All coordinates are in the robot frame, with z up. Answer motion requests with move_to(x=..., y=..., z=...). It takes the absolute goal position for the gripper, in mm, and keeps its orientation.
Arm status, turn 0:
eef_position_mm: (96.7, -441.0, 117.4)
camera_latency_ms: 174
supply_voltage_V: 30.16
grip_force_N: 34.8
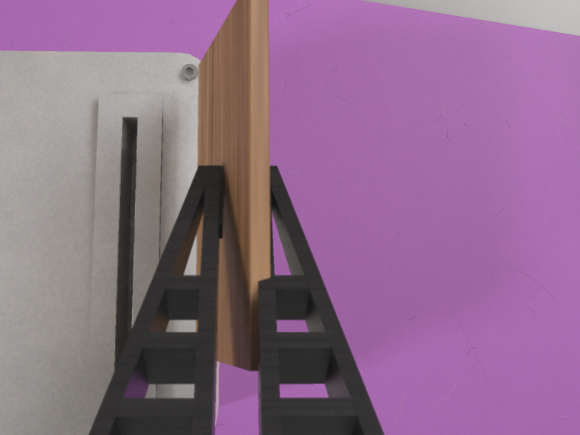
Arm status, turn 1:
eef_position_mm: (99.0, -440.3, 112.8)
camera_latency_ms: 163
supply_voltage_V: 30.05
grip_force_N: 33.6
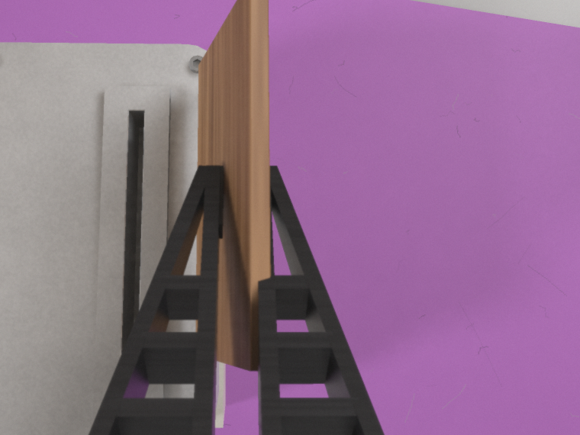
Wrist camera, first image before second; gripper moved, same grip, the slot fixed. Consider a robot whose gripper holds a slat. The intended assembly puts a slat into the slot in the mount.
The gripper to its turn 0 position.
move_to(x=96.7, y=-441.0, z=117.4)
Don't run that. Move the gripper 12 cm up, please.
move_to(x=99.0, y=-440.3, z=232.8)
